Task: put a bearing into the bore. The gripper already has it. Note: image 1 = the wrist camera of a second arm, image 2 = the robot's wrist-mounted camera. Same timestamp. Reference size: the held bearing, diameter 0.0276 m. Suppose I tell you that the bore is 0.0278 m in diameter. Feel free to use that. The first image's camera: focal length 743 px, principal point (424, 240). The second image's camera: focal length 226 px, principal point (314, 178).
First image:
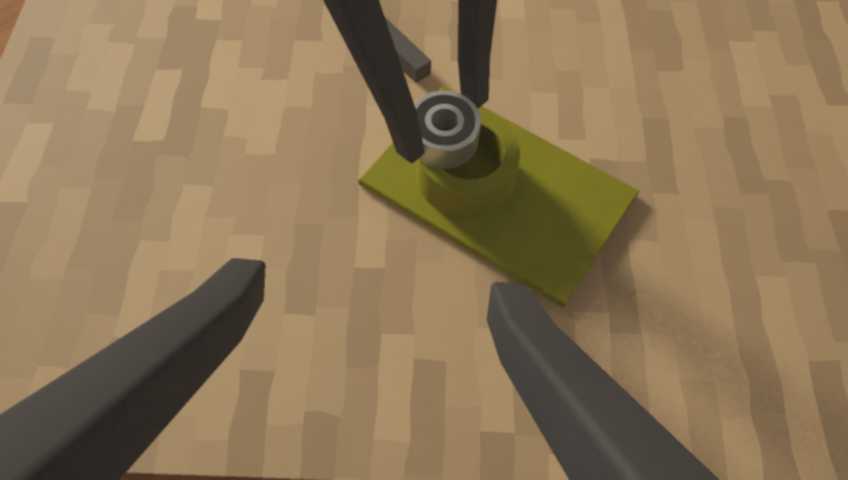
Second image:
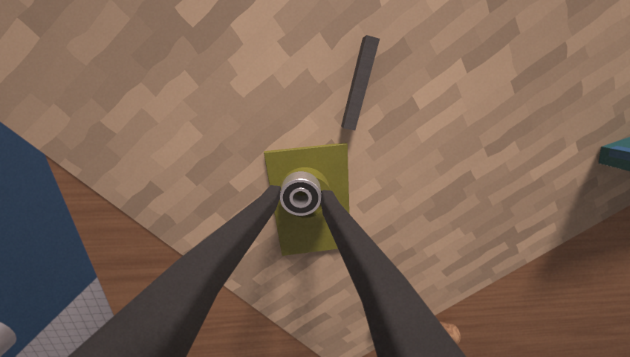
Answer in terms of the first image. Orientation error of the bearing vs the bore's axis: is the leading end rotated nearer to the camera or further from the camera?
further
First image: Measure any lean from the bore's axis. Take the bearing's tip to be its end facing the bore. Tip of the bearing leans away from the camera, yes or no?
Yes
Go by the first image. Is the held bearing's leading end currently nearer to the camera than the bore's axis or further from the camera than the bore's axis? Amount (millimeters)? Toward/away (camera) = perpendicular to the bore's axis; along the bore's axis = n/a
further, 3.3 mm
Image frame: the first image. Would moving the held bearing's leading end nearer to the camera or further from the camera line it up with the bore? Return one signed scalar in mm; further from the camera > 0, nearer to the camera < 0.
-3.3
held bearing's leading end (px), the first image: (443, 138)
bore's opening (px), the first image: (468, 149)
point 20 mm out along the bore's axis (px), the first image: (473, 117)
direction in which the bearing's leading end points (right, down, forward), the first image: [-0.02, 0.44, 0.90]
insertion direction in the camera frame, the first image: [-0.03, 0.50, 0.87]
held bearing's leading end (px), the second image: (301, 189)
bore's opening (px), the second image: (305, 201)
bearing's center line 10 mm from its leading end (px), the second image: (300, 196)
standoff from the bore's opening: 1.1 mm
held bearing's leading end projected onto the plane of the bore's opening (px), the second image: (301, 188)
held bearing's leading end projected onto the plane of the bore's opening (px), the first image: (443, 140)
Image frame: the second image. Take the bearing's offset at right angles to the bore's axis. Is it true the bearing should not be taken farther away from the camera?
No
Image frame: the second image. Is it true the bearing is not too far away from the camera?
Yes
